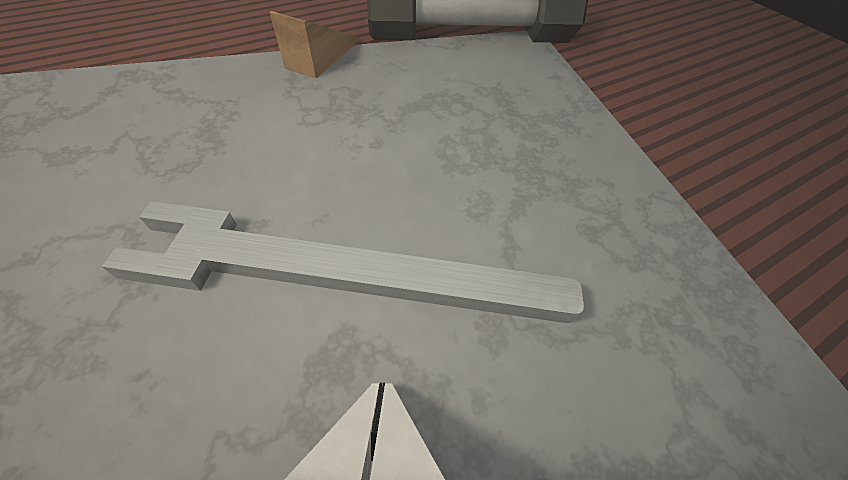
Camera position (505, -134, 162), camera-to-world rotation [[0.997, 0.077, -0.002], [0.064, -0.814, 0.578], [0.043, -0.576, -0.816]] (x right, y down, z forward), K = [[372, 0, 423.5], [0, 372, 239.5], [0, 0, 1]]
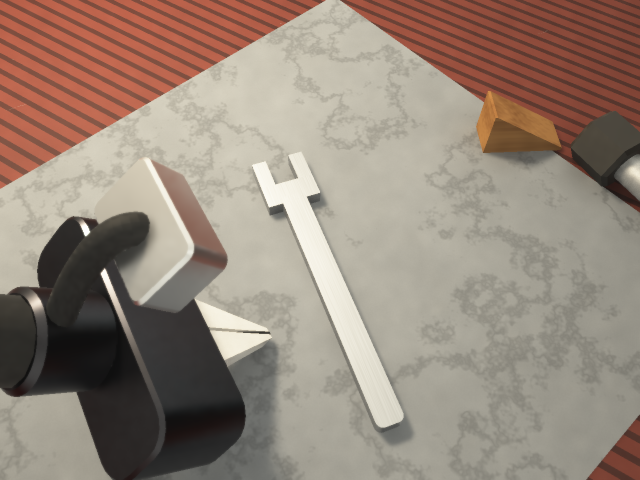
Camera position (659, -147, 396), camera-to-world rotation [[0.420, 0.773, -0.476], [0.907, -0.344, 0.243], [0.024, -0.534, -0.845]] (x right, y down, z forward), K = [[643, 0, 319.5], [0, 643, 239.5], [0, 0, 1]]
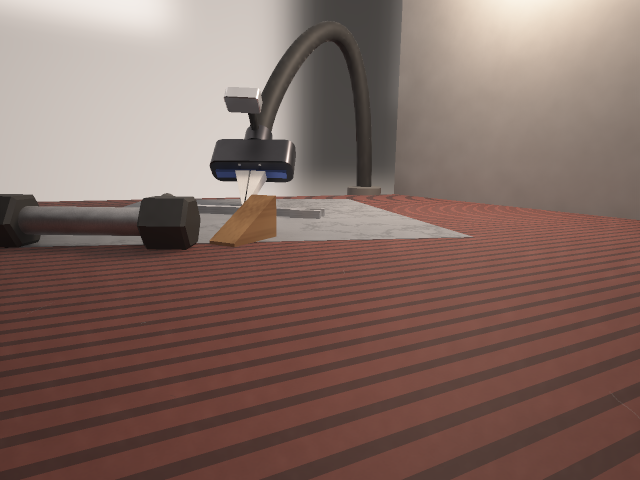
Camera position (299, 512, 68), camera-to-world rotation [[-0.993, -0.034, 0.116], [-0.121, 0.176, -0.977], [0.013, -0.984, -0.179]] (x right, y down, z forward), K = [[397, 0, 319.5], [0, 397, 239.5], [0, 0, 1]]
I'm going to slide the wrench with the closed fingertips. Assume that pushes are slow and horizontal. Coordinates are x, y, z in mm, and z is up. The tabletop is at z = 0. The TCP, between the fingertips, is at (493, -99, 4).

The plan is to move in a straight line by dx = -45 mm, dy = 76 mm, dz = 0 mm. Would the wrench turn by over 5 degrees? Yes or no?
No
